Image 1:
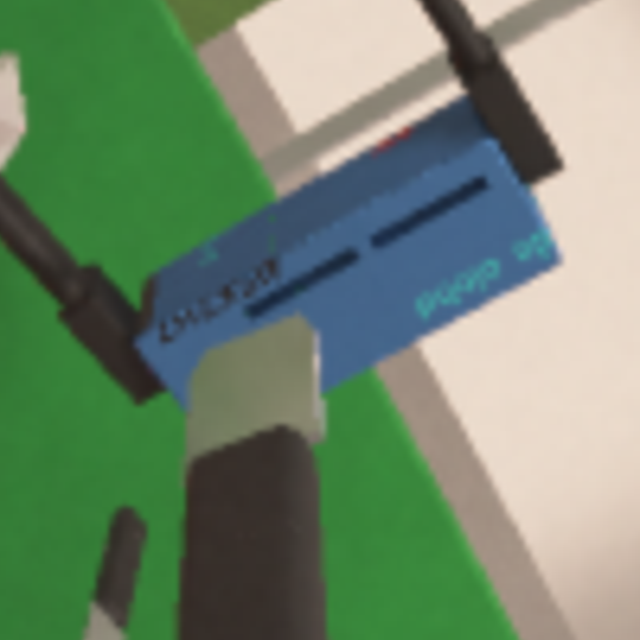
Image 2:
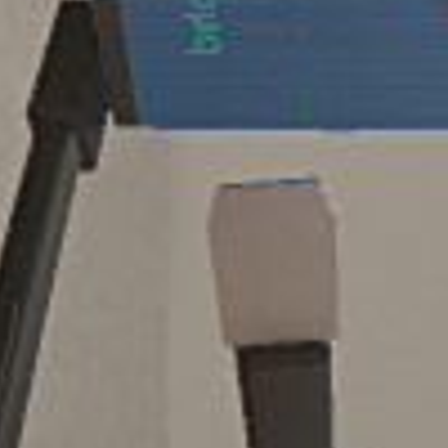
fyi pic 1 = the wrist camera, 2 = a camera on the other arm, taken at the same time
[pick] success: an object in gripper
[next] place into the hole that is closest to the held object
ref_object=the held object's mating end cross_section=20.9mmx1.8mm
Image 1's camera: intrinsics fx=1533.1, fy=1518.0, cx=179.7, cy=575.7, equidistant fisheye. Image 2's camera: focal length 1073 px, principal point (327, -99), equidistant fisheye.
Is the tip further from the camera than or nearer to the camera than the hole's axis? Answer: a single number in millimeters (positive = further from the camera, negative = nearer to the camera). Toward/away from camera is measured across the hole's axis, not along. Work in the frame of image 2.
-1.5
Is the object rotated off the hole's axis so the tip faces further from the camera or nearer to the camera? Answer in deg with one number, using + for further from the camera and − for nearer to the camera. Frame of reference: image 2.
0
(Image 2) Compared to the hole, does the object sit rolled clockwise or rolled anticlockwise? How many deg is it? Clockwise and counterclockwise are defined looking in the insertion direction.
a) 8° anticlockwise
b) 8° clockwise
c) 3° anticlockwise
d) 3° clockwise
b
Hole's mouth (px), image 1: (300, 284)
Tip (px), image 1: (253, 334)
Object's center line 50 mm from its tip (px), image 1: (252, 504)
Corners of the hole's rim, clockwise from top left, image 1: (241, 309), (352, 246), (361, 259), (250, 321)
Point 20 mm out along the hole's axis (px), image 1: (304, 338)
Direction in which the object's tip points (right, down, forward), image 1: [0.04, -0.59, 0.81]
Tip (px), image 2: (268, 183)
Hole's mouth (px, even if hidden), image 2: (316, 105)
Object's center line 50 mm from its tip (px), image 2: (284, 373)
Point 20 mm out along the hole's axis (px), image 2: (320, 200)
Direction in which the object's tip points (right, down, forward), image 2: [-0.03, -0.88, -0.47]
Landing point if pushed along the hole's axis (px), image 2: (262, 114)
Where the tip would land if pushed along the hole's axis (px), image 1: (253, 297)
